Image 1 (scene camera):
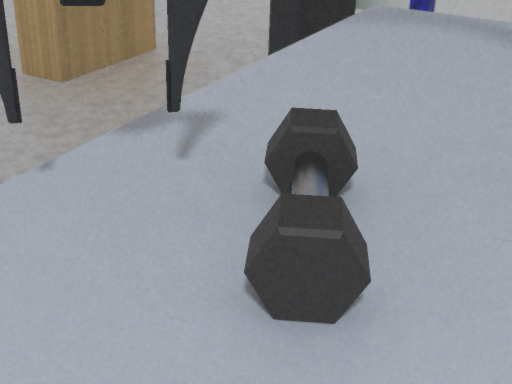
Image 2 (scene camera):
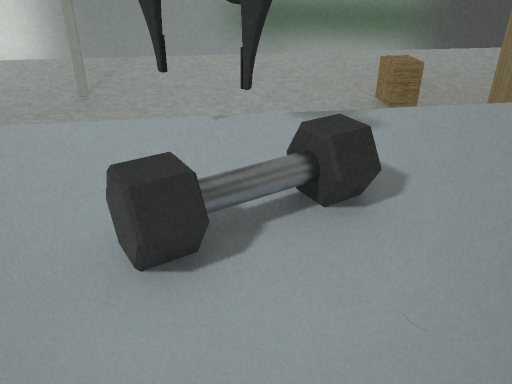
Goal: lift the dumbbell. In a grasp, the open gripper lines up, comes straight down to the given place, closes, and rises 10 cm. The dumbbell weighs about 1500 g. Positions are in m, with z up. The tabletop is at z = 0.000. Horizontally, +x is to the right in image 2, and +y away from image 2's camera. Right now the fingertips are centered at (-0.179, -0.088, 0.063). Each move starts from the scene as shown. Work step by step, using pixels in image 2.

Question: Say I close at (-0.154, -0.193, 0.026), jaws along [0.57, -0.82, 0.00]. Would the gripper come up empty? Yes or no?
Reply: Open fingertips: (192, 142) and (257, 186)
Their height above the table: 0.026 m
Way in: a finger hits the dumbbell at (261, 168).
Answer: Yes

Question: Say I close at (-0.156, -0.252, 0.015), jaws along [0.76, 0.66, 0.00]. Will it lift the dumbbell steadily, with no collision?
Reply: Open fingertips: (147, 241) and (266, 191)
Their height above the table: 0.015 m
Way in: a finger hits the dumbbell at (139, 181).
Answer: No
